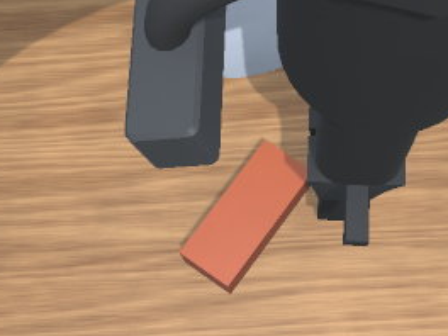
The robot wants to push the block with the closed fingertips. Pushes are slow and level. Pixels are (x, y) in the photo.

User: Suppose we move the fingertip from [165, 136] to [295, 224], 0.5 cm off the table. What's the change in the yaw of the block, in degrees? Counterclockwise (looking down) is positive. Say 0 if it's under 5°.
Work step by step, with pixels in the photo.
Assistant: In the photo, it goes mostly right.
The center of mass is at [247, 217].
The push's line passes above the center of mass.
Pushing right, above the center of mass, turns it clockwise.
Answer: -58
